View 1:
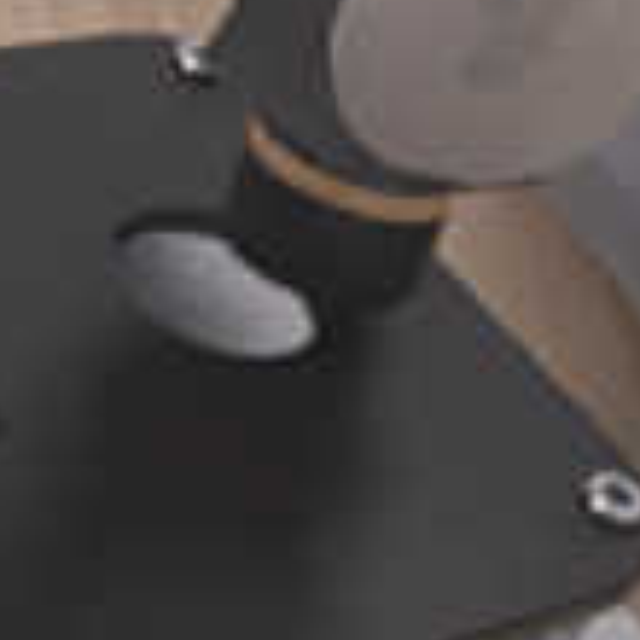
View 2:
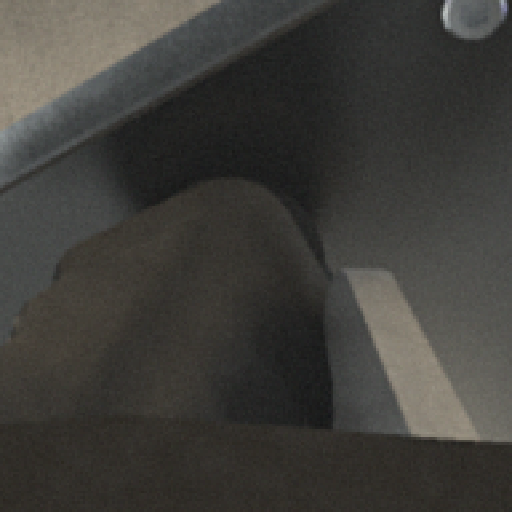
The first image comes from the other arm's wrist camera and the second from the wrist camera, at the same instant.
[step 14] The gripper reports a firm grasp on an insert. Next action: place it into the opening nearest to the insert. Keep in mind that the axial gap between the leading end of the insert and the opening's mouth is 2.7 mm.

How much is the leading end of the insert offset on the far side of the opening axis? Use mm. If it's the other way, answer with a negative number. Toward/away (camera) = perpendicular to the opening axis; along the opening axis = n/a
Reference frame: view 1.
2.9
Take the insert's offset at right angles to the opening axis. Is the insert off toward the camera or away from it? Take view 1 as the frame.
away
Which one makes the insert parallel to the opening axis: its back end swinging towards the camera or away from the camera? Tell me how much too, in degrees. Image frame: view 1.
Towards, 9 degrees
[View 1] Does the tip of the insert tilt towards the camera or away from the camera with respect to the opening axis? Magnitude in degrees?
Towards, 9 degrees
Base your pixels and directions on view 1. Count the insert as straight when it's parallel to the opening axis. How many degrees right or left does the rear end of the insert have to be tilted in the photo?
3° right.
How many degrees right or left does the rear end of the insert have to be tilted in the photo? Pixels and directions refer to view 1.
3° right.
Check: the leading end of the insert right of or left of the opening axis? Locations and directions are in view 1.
Right
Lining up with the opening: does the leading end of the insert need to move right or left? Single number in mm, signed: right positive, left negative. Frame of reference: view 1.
-5.3
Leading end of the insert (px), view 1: (317, 257)
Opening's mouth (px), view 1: (217, 278)
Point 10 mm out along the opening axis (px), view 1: (269, 157)
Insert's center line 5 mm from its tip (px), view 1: (342, 190)
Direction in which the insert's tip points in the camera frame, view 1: [-0.31, 0.86, 0.40]
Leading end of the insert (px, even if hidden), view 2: (238, 254)
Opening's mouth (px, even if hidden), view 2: (250, 305)
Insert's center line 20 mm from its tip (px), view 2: (166, 390)
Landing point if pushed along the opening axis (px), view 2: (241, 239)
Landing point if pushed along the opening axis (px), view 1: (303, 288)
